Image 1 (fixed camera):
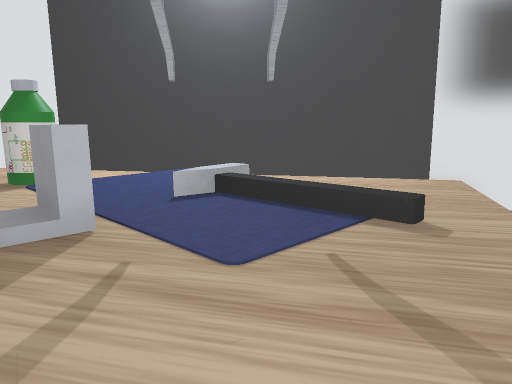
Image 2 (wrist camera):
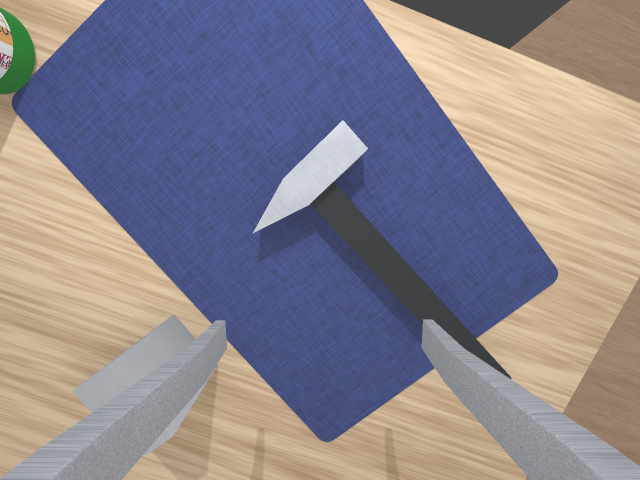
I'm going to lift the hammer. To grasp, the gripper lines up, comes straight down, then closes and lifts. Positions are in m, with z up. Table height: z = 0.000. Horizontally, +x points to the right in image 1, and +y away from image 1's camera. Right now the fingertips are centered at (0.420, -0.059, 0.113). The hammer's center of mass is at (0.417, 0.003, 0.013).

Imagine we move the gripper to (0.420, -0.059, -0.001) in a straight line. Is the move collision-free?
No
